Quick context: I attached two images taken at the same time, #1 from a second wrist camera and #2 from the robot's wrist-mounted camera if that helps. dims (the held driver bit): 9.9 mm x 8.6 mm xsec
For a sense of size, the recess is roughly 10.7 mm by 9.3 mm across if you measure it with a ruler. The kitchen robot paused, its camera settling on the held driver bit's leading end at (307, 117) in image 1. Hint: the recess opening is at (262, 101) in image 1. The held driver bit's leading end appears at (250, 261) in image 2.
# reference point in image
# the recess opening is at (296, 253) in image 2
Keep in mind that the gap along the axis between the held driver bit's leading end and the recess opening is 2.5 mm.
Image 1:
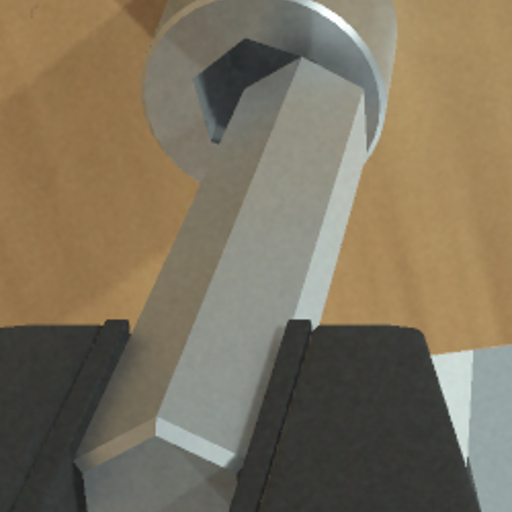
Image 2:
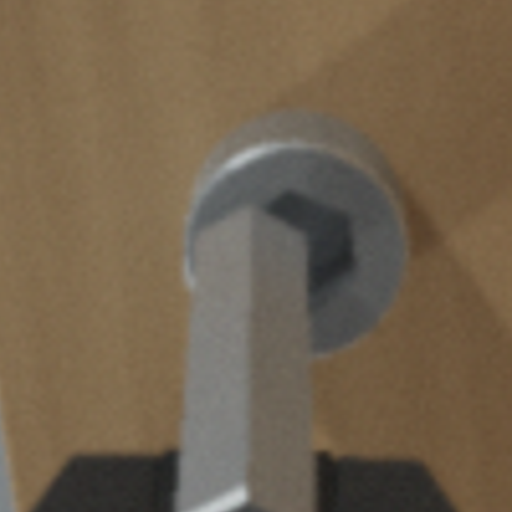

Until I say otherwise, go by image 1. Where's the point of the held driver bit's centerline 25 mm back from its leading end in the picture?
(251, 270)
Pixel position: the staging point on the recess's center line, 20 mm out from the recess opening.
(222, 245)
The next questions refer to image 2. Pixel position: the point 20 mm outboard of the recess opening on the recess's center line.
(294, 322)
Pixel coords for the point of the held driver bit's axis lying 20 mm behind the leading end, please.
(248, 361)
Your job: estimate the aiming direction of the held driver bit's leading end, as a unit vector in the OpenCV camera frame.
[-0.01, -0.40, 0.92]
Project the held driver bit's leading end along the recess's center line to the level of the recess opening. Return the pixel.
(251, 253)
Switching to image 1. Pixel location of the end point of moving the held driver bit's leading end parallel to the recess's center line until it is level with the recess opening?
(311, 101)
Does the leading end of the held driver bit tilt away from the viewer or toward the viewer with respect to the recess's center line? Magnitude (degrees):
6° away
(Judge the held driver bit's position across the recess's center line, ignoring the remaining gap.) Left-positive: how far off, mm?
-3.4 mm
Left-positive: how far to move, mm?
3.4 mm
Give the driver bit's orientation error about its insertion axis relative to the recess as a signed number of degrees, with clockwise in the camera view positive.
9°
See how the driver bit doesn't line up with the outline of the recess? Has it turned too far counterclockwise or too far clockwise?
clockwise
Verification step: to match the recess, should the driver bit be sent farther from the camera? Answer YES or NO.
YES
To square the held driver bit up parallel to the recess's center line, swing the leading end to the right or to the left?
Left
